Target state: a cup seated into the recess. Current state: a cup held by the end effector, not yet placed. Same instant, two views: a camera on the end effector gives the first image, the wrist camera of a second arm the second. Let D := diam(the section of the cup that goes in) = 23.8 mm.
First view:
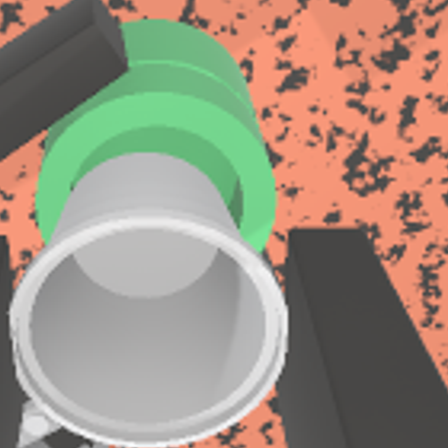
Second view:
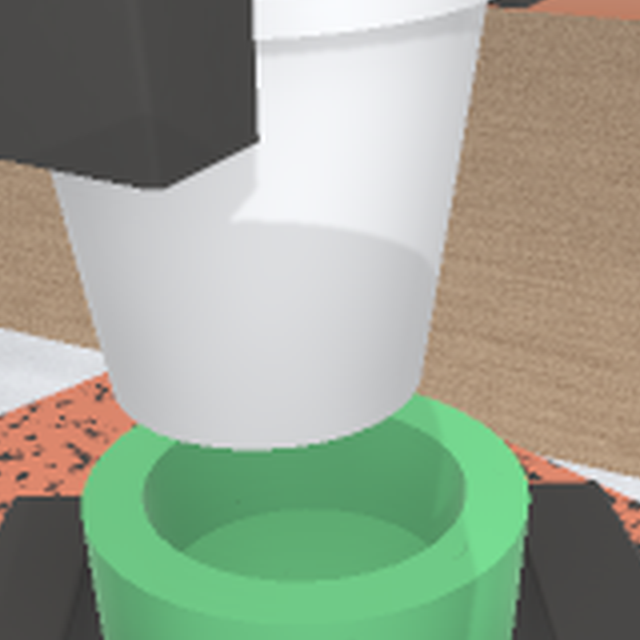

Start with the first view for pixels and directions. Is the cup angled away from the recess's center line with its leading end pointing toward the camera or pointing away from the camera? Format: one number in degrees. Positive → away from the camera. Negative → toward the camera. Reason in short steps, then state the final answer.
If it were straight, the cup would be seen about 28° from end-on
It's seen about 28° from end-on
Its tail end leans 28 - 28 = 0°
=> 0
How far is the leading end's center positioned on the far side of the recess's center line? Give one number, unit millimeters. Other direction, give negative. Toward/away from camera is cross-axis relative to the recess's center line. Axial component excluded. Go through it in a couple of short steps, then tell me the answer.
The first view: leading end at [144, 230], recess at [155, 209]
The second view: leading end at [266, 371], recess at [303, 484]
Let g be the gap along the axis, d the offset away from the first view's camera, and s the offset to the right in the first view
s ≈ -1.7 mm
In the first view it looks 2.9 mm out along the axis: 0.45 g + 0.89 d + 0.01 s = 2.9
In the second view it looks 8.7 mm out along the axis: 0.85 g - 0.29 d + 0.45 s = 8.7
Solving: g = 10.5 mm, d = -2.0 mm
=> -2.0
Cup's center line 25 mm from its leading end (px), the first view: [147, 326]
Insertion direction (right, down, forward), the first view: [0.01, -0.59, 0.81]
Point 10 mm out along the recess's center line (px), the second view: [301, 374]
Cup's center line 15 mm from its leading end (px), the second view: [255, 170]
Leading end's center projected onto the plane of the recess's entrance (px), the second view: [271, 487]
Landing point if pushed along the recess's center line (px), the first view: [144, 197]
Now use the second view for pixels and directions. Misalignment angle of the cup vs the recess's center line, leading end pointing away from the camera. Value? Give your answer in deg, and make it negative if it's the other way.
0
